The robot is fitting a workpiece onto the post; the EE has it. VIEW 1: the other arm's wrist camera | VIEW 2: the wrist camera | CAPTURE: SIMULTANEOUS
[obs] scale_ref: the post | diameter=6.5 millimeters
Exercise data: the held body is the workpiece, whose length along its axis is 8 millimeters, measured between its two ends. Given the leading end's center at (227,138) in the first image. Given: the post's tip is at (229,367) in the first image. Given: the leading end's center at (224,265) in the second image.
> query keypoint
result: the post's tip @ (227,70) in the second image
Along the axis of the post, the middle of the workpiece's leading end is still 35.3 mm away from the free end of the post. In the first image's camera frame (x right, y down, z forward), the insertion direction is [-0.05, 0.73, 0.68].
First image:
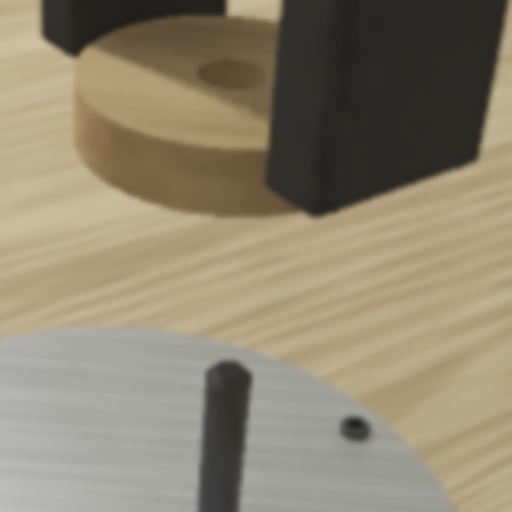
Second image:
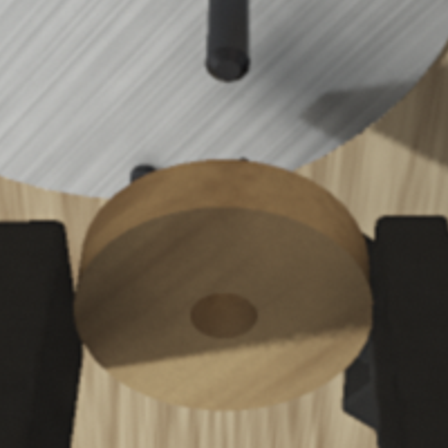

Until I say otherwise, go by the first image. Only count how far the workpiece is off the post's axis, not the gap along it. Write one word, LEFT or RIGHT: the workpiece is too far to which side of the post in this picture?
LEFT
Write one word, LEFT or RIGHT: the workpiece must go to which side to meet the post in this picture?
RIGHT
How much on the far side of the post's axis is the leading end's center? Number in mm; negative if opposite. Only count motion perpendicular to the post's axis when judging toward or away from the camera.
-2
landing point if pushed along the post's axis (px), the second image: (228,87)
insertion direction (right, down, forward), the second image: [0.00, -0.60, 0.80]
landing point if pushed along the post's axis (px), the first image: (211,376)
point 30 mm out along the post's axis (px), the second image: (224,216)
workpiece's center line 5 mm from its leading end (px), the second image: (224,295)
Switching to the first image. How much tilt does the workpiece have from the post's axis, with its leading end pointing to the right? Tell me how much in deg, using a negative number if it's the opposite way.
-0.1
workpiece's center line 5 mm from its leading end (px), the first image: (230,99)
